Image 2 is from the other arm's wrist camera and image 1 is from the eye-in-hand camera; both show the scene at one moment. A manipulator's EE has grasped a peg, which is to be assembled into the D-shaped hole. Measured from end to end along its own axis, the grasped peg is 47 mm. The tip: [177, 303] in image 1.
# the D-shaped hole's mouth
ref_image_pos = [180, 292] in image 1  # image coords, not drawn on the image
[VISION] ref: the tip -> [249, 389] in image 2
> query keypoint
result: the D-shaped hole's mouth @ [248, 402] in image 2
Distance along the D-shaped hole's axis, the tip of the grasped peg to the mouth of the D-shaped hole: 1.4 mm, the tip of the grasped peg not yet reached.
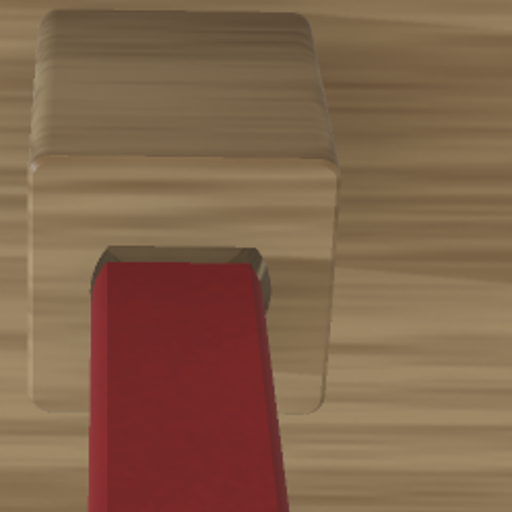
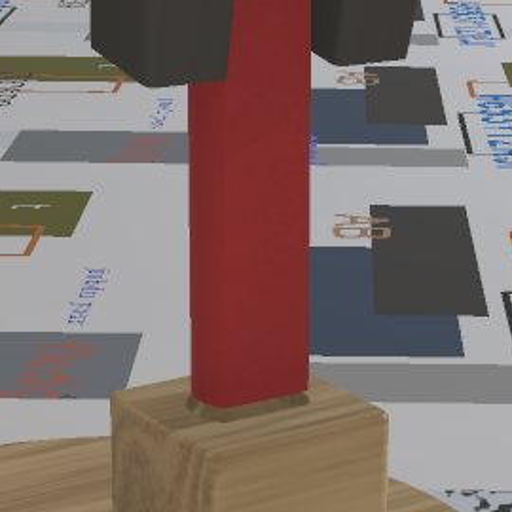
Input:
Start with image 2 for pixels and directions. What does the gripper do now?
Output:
It's lined up and straight, so push it straight in.
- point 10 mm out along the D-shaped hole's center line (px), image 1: [185, 372]
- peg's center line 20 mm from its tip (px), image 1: [186, 478]
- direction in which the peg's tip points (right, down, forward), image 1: [0.00, -0.42, 0.91]
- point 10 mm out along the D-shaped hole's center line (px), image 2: [247, 316]
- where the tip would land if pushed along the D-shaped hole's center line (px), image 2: [249, 401]
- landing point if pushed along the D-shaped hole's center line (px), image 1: [176, 293]

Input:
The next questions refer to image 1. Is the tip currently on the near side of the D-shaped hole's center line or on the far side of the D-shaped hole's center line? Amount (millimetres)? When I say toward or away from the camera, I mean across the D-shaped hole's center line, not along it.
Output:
far side, 0.1 mm
